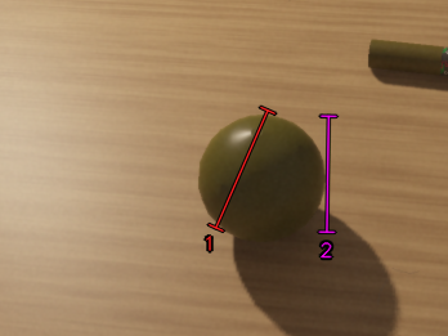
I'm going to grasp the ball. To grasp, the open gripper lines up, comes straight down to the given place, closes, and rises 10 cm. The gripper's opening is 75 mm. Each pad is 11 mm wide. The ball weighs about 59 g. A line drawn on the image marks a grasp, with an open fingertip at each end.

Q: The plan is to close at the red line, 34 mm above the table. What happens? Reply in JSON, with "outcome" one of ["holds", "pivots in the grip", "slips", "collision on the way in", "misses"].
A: {"outcome": "holds"}
